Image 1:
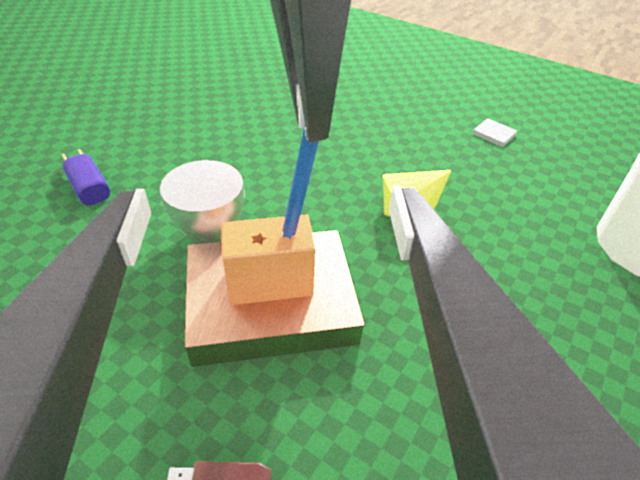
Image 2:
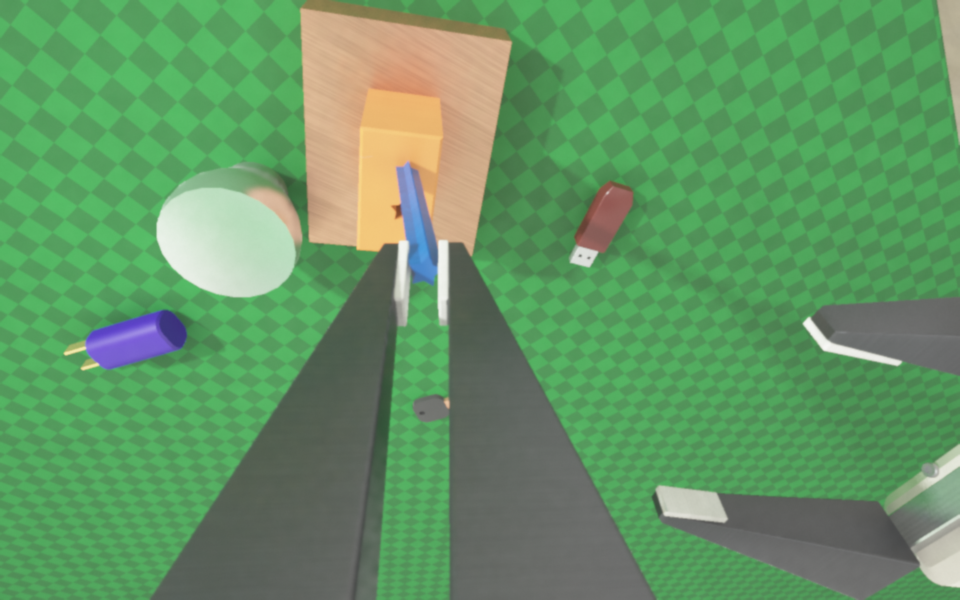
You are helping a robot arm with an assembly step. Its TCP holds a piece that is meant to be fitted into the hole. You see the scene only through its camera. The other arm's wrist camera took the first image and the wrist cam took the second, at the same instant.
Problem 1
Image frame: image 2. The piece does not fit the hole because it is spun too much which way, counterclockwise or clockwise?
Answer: clockwise
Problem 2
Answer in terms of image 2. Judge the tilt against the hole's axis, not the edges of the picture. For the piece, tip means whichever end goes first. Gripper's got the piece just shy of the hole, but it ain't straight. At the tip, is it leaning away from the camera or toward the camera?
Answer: Away
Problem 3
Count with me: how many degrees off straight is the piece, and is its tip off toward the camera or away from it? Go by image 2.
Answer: 9 degrees, away from the camera.
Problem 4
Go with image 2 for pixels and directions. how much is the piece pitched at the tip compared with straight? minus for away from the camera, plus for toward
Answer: -9°
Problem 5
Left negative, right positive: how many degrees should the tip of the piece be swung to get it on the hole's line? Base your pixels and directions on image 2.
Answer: 4°
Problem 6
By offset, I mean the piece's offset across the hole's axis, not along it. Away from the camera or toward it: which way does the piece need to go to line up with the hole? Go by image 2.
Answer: away
